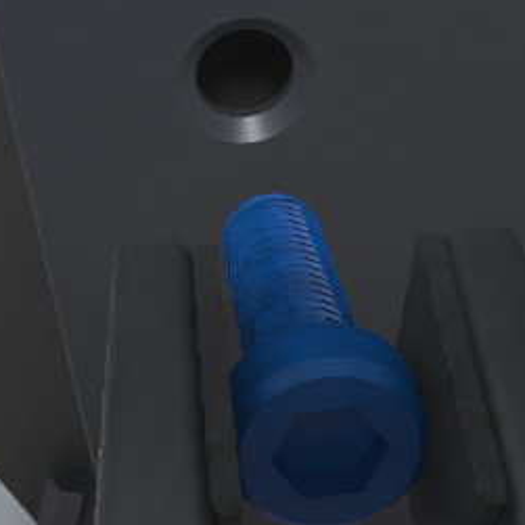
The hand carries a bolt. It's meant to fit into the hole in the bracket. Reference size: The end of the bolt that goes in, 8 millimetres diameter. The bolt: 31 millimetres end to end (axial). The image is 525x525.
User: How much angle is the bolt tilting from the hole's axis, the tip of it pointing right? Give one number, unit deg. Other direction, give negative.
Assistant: -2
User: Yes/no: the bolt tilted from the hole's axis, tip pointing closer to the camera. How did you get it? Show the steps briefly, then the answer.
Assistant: If it were straight, the bolt would be seen about 37° from end-on
It's seen about 26° from end-on
Its rear end leans 37 - 26 = 11° closer to the camera, so its tip points farther from the camera
Final answer: no
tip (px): (270, 237)
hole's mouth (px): (246, 82)
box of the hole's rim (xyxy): [196, 37, 295, 126]
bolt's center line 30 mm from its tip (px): (327, 444)
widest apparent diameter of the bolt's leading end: 98 px
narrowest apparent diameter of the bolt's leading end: 87 px
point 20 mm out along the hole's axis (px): (268, 205)
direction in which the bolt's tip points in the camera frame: [0.00, -0.52, 0.86]
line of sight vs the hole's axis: 30°
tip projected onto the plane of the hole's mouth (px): (242, 82)
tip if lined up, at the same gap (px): (275, 237)
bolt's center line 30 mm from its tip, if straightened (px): (322, 517)
